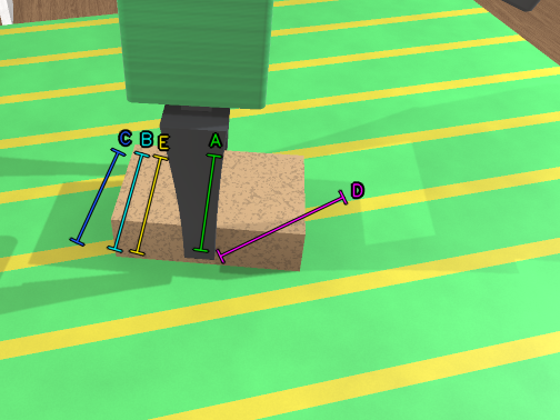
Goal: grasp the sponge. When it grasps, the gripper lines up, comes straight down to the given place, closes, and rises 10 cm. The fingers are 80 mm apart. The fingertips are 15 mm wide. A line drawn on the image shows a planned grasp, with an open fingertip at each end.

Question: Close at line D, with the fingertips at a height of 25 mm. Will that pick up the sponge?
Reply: No.
